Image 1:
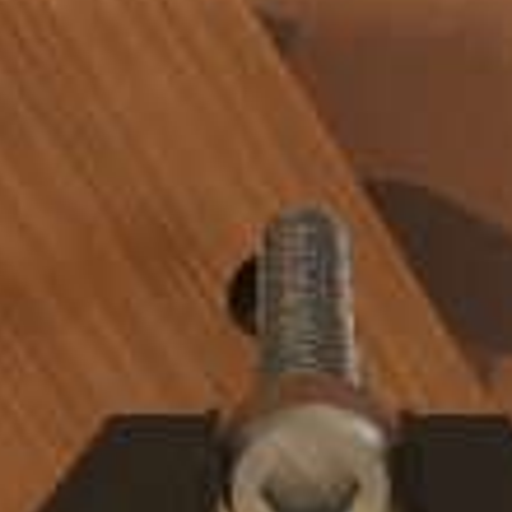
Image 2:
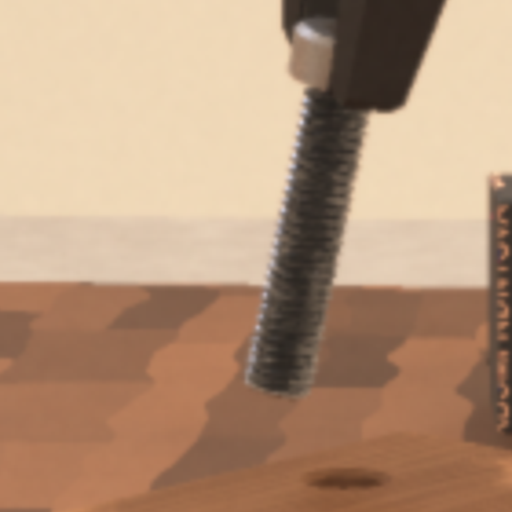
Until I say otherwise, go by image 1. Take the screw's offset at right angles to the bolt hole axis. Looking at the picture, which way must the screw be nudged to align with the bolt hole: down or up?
Down
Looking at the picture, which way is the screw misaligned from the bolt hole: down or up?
Up
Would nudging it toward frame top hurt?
Yes
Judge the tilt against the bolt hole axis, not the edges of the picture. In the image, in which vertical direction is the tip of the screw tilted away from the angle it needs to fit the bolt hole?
Up
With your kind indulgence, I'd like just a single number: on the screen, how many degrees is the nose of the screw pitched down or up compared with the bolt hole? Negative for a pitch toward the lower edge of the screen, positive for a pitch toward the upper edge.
+10°
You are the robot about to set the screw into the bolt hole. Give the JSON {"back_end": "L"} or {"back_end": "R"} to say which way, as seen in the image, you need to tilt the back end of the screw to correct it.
{"back_end": "R"}
